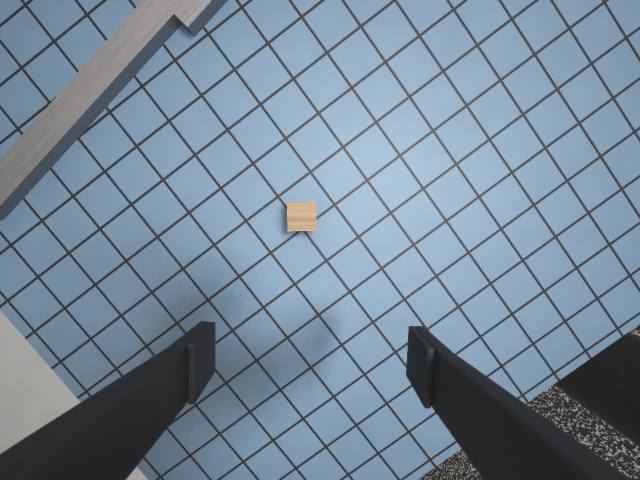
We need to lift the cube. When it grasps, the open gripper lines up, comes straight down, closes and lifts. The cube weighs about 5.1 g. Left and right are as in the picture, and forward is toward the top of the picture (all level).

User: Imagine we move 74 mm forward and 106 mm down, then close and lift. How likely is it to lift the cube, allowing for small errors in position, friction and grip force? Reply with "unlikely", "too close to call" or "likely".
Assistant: unlikely

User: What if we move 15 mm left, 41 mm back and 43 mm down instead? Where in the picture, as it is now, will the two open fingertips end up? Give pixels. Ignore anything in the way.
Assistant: (215, 384) and (356, 387)

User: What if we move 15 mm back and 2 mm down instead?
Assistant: (218, 378) and (404, 381)

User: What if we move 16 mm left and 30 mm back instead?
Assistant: (178, 415) and (367, 418)

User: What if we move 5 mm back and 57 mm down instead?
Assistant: (246, 313) and (379, 316)

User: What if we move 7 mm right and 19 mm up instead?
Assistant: (217, 368) and (440, 372)

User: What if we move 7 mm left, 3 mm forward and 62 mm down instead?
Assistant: (235, 298) and (365, 301)

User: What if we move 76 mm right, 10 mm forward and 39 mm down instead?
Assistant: (379, 297) and (524, 300)

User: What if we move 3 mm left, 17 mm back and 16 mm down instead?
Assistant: (220, 367) and (389, 370)
